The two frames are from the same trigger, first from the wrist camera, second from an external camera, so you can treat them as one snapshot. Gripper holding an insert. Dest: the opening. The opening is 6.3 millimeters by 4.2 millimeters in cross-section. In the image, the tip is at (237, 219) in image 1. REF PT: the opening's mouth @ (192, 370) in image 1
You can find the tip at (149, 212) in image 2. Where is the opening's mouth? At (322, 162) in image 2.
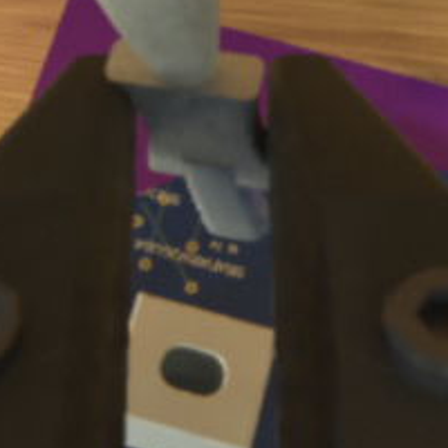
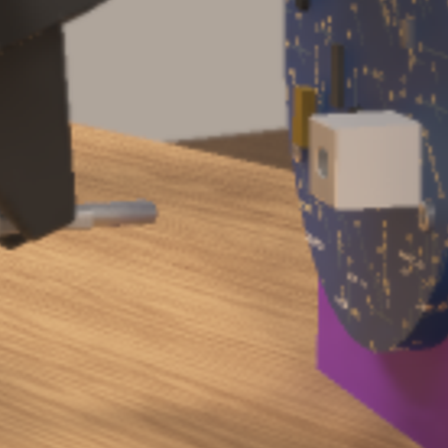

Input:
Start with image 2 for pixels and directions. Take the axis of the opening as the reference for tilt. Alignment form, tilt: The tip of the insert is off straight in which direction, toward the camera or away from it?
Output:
The tip is off straight by 12.9° away from the camera.
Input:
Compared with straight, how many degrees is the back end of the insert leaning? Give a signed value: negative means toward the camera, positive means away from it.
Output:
-12.9°
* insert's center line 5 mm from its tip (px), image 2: (118, 213)
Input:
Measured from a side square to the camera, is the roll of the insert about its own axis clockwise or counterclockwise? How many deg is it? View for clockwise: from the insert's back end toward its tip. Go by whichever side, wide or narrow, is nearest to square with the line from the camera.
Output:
Hard to tell from this view: probably between 36.0° clockwise and 5.0° counterclockwise. I'd look again from closer, or from another side.
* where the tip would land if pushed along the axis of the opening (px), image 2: (321, 201)
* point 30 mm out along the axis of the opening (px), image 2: (125, 173)
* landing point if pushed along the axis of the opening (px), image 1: (211, 311)
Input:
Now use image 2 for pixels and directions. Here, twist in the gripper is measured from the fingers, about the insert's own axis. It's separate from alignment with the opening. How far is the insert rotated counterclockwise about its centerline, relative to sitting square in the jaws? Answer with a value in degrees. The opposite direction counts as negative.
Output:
-13.6
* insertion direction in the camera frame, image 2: [1.00, -0.06, 0.04]
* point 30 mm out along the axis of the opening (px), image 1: (218, 275)
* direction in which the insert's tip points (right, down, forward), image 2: [0.96, -0.08, 0.26]
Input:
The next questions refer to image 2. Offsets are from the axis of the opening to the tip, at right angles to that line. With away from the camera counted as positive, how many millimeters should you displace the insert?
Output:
-1 mm
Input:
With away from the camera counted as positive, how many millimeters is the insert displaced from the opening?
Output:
1 mm
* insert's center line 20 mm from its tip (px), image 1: (199, 112)
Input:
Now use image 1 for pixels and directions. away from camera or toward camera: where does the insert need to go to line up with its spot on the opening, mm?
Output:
toward camera, 6 mm
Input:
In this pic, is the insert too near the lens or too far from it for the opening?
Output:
Too far
